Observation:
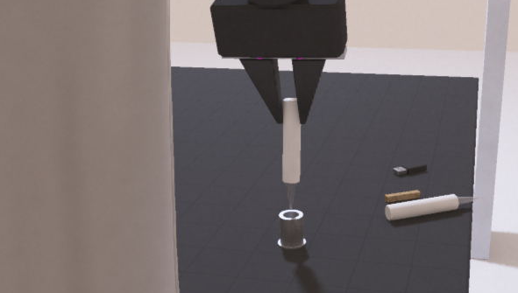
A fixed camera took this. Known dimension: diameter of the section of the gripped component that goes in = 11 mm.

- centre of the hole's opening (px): (291, 214)
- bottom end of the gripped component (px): (290, 209)
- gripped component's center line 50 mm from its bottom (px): (291, 158)
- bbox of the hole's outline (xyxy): [282, 211, 299, 218]
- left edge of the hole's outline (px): (282, 215)
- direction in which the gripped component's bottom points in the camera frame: [-0.02, 0.95, 0.30]
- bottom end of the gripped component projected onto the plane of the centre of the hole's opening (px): (290, 213)
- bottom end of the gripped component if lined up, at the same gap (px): (290, 210)
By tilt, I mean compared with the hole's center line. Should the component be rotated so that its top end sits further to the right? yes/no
no
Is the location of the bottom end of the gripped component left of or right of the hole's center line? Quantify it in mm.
0.0 mm
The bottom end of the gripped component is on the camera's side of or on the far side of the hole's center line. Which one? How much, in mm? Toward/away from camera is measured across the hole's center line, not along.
Hard to tell from this view: probably between 2.0 mm to the far side and 12.0 mm to the far side. A closer look or another angle would help.
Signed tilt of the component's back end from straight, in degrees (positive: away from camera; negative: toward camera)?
+5°
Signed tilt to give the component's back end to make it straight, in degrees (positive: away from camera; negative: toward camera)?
-5°
